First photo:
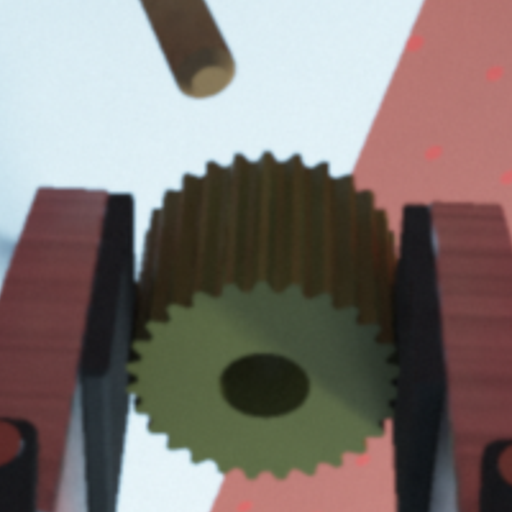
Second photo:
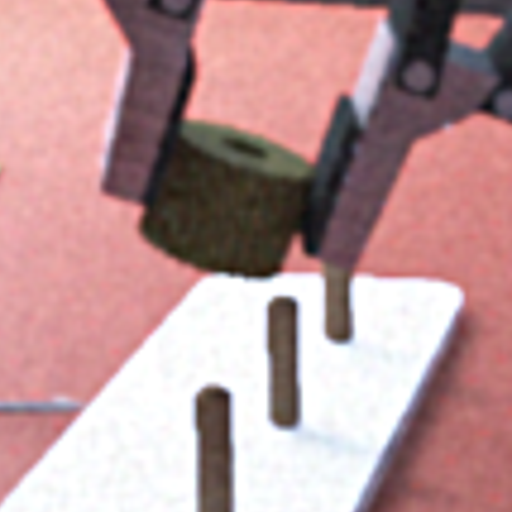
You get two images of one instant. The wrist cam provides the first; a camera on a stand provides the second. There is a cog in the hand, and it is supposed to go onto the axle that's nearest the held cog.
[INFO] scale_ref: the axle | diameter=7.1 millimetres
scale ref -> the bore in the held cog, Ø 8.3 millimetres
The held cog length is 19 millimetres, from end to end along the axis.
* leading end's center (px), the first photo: [269, 249]
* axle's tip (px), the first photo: [210, 81]
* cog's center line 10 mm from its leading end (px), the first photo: [266, 319]
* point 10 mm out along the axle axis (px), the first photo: [237, 139]
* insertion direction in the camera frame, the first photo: [-0.29, -0.58, 0.76]
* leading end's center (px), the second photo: [208, 251]
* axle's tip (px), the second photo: [212, 384]
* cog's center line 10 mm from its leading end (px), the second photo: [227, 195]
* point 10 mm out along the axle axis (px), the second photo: [211, 326]
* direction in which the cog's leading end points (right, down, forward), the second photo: [-0.32, 0.89, 0.31]
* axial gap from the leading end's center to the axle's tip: 21.5 mm
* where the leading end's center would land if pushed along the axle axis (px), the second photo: [211, 375]
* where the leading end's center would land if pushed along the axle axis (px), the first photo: [209, 116]

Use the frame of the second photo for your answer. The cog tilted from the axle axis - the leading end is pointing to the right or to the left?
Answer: left

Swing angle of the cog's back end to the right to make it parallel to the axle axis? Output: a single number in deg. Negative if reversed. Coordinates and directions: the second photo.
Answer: -19

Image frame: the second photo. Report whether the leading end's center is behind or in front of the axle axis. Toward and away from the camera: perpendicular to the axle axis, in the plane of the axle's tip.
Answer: behind

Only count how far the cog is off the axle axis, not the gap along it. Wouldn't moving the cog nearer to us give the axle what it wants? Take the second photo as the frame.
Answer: Yes

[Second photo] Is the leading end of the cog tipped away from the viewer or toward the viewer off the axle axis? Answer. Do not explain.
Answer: away

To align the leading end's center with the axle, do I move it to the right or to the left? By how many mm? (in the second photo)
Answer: right, 0.1 mm

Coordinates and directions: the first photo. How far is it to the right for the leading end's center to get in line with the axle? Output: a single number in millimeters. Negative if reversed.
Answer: 1.7
